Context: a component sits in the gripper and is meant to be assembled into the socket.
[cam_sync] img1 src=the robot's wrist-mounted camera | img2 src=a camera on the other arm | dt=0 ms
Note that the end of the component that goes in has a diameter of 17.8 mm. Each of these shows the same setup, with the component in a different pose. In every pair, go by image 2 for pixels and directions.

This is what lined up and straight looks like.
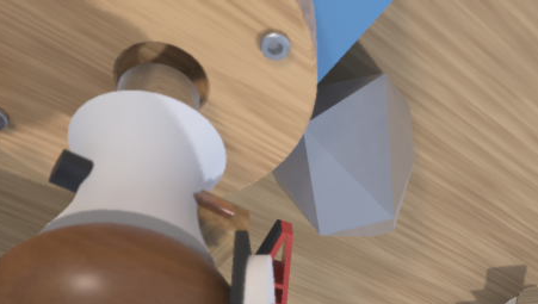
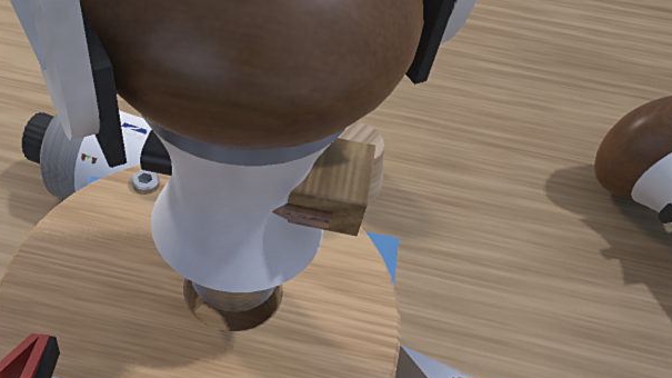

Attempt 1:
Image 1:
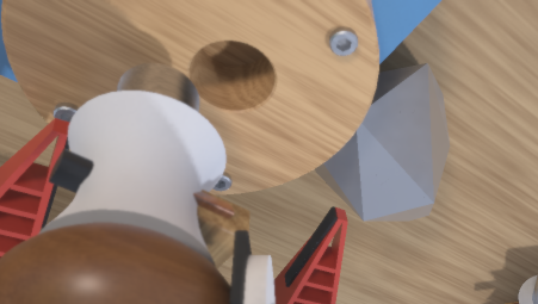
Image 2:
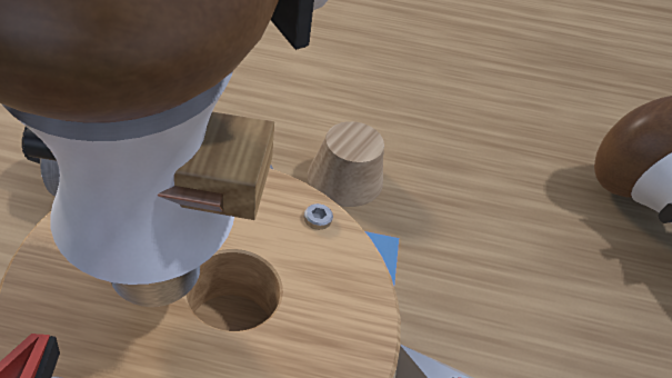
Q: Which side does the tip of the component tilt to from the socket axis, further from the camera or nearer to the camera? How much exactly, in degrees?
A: 0.6° nearer
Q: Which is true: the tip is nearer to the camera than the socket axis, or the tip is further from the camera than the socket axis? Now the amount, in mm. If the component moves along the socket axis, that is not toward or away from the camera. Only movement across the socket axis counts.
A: 1.7 mm nearer

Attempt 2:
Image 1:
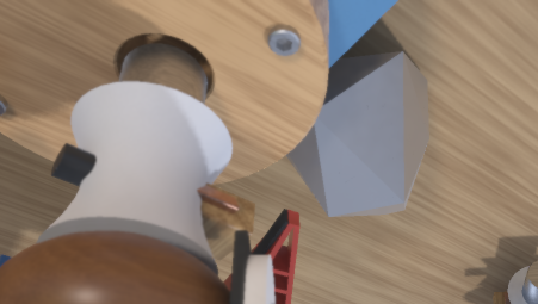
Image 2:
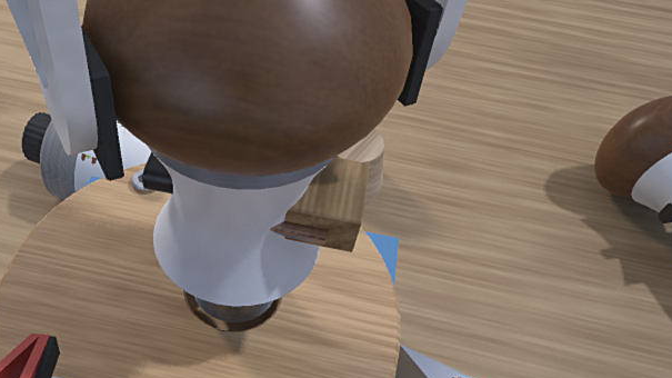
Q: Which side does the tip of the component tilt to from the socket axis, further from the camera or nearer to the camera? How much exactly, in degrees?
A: 0.2° further
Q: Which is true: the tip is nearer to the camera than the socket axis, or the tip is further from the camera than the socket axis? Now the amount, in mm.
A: 0.0 mm

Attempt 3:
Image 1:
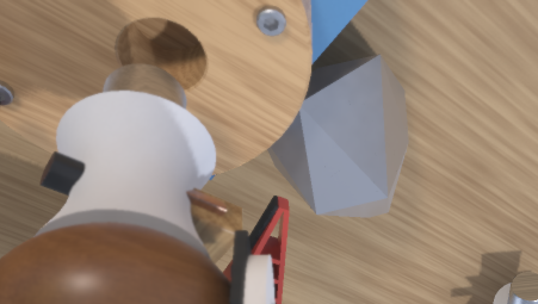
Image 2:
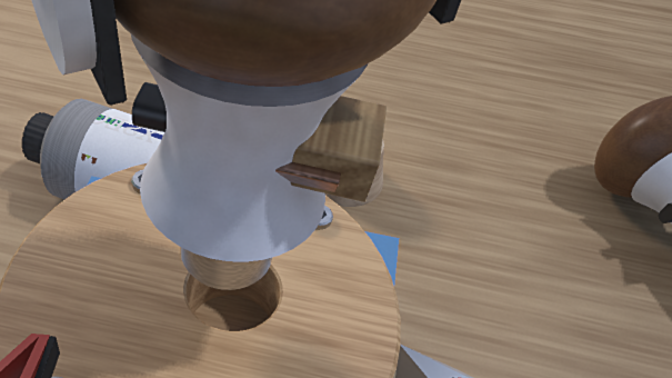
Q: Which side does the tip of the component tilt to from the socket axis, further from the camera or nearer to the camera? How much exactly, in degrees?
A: 1.4° nearer
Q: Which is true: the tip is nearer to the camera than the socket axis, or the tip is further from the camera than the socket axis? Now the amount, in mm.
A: 0.9 mm nearer

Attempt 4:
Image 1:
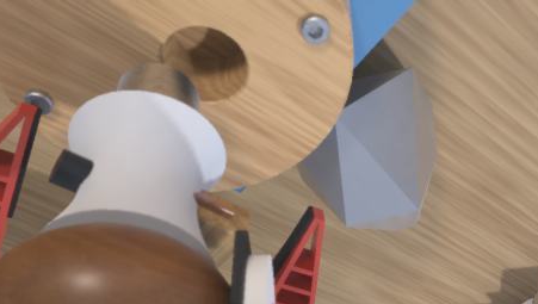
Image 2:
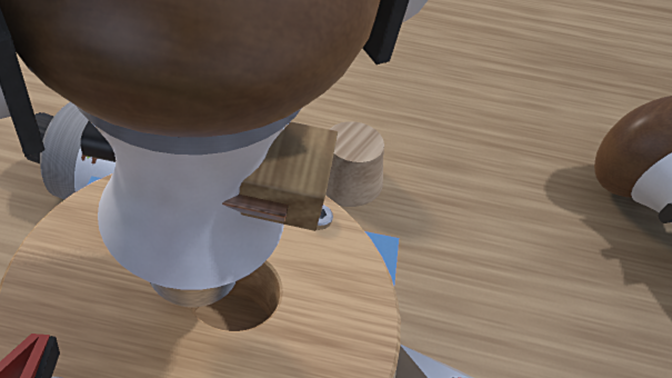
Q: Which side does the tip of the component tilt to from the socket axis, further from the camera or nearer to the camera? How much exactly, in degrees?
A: 1.9° further
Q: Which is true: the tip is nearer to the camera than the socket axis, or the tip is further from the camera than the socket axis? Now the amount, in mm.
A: 3.1 mm nearer
